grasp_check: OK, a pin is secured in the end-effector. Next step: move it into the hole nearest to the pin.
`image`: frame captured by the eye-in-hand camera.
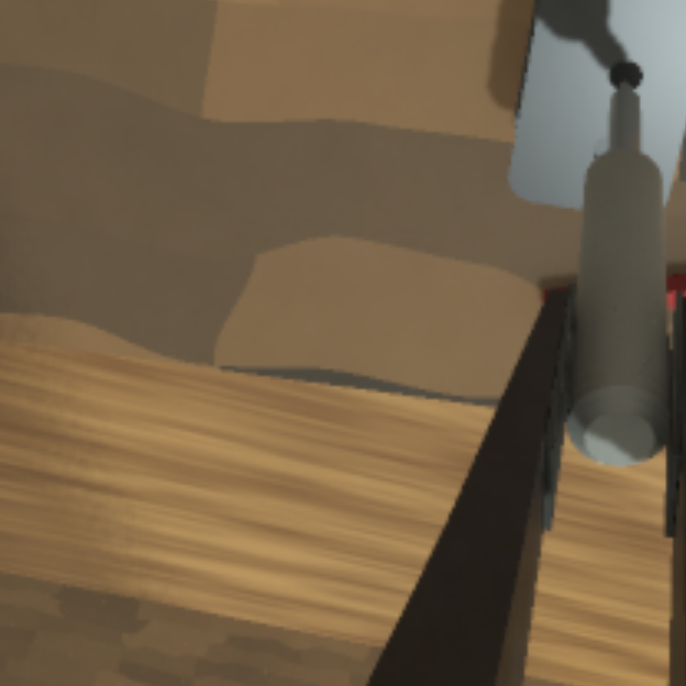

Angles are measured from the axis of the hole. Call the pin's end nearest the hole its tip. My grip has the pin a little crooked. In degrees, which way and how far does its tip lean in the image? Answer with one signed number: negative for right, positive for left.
-3°
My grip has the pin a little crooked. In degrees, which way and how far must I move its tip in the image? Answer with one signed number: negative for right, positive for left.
3°
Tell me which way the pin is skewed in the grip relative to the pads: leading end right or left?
left
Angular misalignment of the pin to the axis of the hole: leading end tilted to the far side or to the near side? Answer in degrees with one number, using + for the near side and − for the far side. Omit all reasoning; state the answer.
2
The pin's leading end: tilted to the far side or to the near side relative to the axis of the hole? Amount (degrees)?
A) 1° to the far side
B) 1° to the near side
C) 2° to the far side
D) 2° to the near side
D
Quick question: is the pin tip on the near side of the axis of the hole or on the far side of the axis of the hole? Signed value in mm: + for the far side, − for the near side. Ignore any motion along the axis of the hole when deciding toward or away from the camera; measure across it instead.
-0.1
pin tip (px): x=625, y=82
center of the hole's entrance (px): x=625, y=76
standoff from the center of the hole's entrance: 3.0 mm
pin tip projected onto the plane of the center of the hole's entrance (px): x=624, y=76
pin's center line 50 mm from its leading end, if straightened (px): x=640, y=226
